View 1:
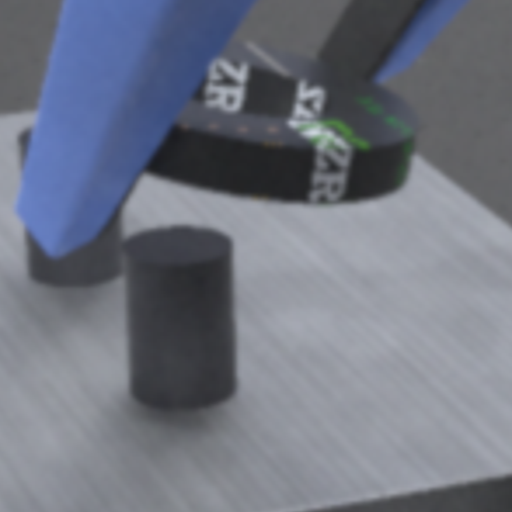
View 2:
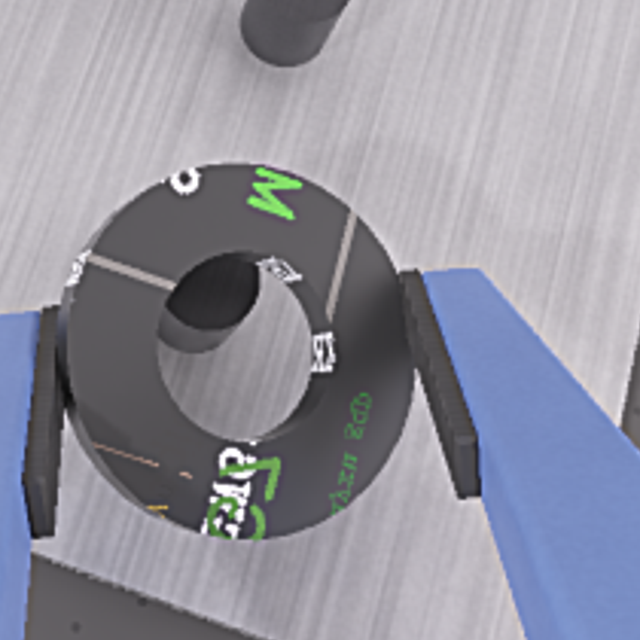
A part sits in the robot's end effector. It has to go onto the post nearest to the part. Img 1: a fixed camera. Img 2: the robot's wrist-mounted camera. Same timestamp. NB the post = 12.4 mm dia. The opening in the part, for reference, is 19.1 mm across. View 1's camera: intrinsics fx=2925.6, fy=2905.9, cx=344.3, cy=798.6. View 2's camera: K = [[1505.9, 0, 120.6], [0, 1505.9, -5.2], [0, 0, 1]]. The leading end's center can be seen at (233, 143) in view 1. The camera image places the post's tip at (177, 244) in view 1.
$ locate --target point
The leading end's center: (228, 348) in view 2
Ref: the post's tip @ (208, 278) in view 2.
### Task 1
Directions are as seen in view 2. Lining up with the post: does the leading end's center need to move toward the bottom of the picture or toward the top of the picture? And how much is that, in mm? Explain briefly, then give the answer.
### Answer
Leading end at (228, 348), post at (208, 278)
Gap along the axis ≈ 14.0 mm
Pushed straight on, it lands at (212, 367)
Its miss has a component of 89.0 px toward the bottom of the picture
Scale that way ≈ 8.68 px/mm
Offset = 89.0 / 8.68 = 10.3 mm
Answer: up, 10.3 mm
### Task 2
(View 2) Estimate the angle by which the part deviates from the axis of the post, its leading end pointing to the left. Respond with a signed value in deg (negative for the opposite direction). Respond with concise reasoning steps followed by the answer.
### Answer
Leading end at (228, 348)
10 mm back along its center line: (259, 343)
If it were straight, that would be at (241, 332)
The difference has a component of 17.7 px to the right
At about 9.9 px/mm, that's 17.7 / 9.9 = 1.8 mm
Its top leans asin(1.8 / 10) = 10° that way, so its leading end points to the left
Answer: 10
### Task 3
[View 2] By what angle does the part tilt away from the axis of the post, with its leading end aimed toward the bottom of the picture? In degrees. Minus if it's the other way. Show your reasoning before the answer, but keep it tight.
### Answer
Leading end at (228, 348)
10 mm back along its center line: (259, 343)
If it were straight, that would be at (241, 332)
The difference has a component of 9.7 px toward the bottom of the picture
At about 10.11 px/mm, that's 9.7 / 10.11 = 1.0 mm
Its top leans asin(1.0 / 10) = 6° that way, so its leading end points toward the top of the picture
Answer: -6
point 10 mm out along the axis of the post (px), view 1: (173, 157)
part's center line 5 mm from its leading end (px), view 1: (241, 98)
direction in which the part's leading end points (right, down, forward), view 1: [-0.19, 0.86, 0.47]
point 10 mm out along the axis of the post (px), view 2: (219, 260)
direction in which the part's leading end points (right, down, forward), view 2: [-0.24, 0.27, 0.93]
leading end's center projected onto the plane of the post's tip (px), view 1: (237, 269)
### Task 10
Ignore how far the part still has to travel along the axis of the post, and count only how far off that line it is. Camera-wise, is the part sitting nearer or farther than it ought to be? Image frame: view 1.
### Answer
nearer
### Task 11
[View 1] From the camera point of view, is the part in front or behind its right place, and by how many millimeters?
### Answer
In front, 8.0 mm
